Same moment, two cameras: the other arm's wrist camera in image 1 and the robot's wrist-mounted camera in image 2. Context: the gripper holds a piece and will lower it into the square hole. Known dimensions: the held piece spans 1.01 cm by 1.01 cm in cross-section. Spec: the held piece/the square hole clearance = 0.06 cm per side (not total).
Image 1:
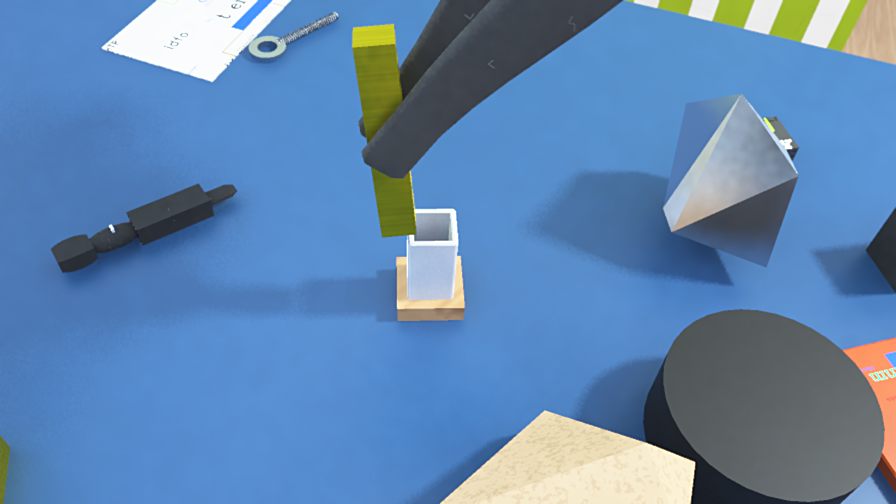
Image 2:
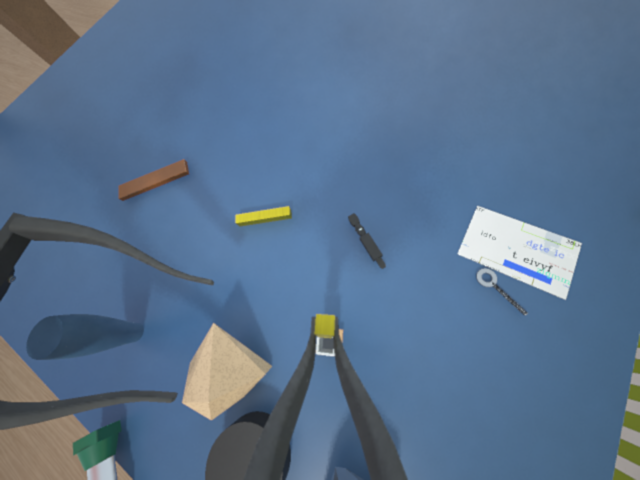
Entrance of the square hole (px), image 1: (432, 226)
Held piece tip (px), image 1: (398, 224)
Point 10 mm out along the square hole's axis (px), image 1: (433, 202)
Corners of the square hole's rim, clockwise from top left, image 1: (412, 212), (450, 212), (452, 240), (413, 240)
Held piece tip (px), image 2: (324, 330)
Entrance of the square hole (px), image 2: (326, 344)
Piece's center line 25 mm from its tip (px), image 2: (324, 328)
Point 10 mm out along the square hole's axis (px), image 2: (324, 346)
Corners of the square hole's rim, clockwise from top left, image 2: (319, 335), (334, 337), (332, 353), (318, 352)
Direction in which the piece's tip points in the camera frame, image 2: [0.02, 0.41, 0.91]
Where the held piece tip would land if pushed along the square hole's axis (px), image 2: (325, 330)
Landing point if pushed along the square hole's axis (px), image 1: (398, 230)
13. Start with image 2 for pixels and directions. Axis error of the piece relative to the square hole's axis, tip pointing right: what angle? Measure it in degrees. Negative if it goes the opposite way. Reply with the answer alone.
-7
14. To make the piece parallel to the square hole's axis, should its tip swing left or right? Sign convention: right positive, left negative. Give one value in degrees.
7
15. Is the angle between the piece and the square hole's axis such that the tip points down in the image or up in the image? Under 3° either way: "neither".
Down
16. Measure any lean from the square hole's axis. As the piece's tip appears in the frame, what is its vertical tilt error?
Tip tilted down
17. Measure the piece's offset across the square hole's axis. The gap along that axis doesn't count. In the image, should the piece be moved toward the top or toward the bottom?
Bottom
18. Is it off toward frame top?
Yes
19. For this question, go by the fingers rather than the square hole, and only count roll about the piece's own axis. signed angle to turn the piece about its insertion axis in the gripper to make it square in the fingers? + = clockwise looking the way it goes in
-4°
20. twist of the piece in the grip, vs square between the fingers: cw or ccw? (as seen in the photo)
cw
